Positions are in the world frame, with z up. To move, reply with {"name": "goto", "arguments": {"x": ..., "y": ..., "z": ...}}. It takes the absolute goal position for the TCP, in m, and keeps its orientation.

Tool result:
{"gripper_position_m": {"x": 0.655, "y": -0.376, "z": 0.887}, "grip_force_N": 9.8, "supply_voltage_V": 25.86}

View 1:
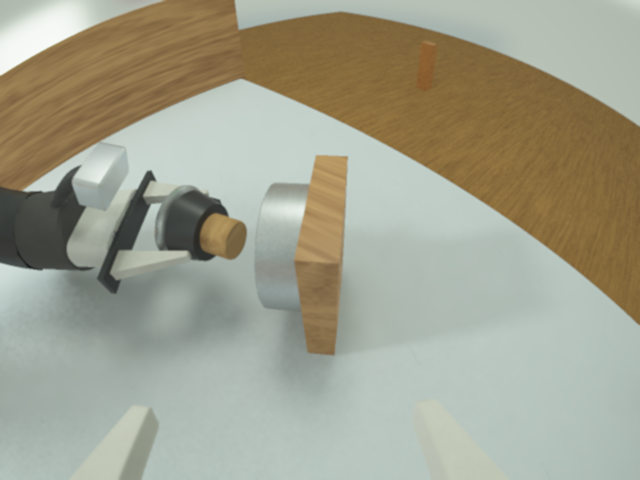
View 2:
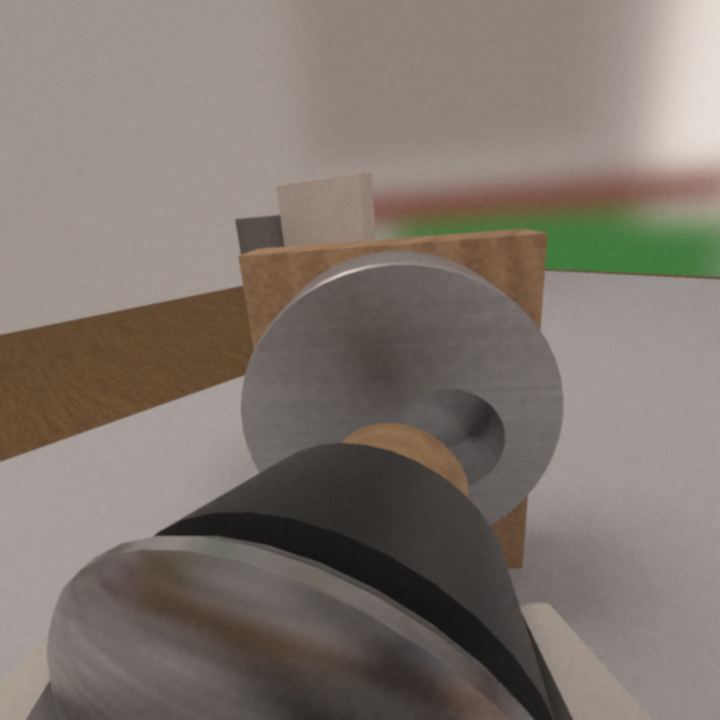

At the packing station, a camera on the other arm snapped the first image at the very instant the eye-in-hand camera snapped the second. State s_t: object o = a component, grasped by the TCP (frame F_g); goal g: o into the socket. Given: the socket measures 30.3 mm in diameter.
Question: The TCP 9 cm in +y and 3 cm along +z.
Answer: {"name": "goto", "arguments": {"x": 0.655, "y": -0.286, "z": 0.917}}
